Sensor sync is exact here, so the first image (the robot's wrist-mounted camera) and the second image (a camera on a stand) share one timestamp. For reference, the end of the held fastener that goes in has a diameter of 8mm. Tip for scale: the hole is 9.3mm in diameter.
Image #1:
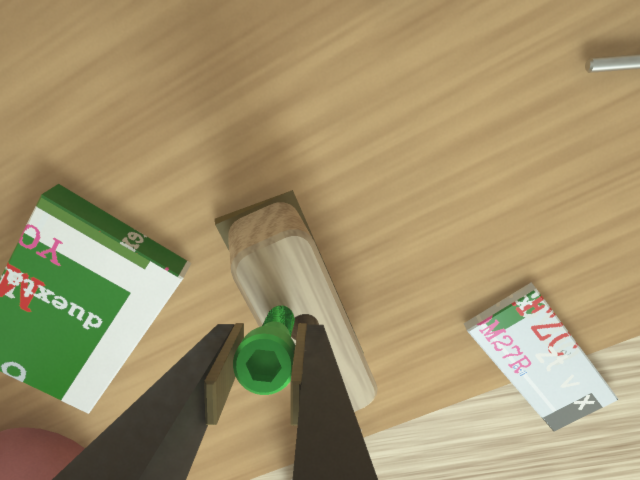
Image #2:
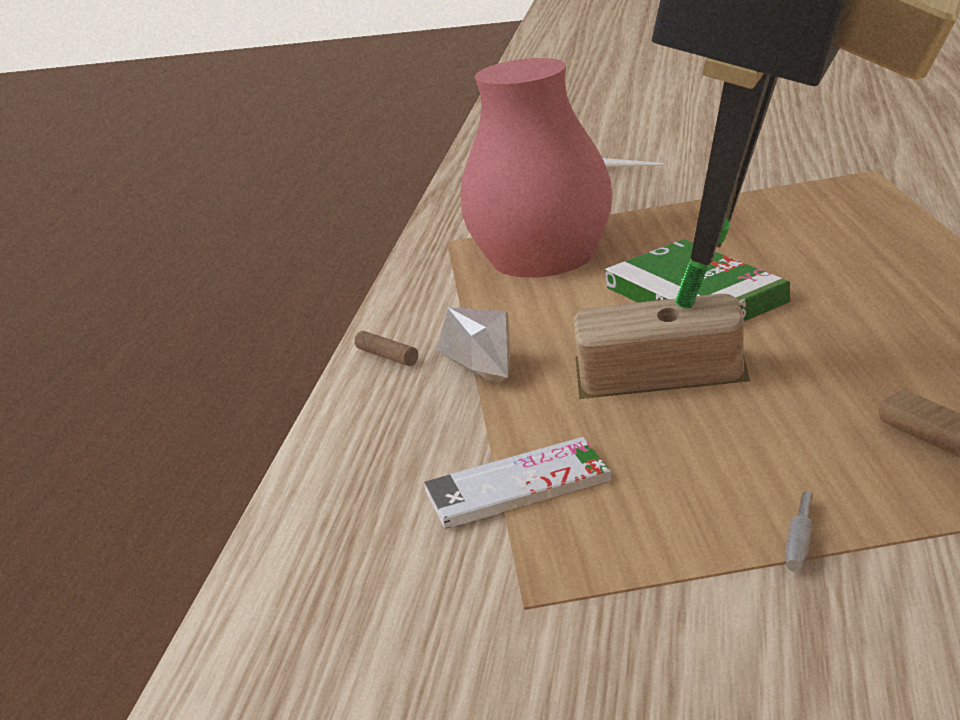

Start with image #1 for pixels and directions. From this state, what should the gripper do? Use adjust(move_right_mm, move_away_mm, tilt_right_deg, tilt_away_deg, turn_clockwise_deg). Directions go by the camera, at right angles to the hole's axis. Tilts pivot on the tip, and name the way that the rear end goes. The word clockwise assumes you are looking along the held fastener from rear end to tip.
adjust(5.5, 6.2, 7, 20, 0)
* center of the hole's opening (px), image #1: (303, 327)
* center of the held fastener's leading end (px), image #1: (280, 318)
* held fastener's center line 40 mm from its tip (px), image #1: (264, 364)
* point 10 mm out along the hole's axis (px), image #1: (310, 346)
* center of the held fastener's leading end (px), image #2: (683, 303)
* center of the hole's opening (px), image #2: (668, 314)
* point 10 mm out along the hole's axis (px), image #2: (667, 295)
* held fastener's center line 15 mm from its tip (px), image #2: (695, 273)
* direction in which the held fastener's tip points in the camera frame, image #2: [-0.22, 0.78, 0.59]
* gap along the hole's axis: 1.5 mm
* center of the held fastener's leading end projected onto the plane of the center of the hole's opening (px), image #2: (683, 306)
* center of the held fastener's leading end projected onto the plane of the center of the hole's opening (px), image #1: (280, 315)
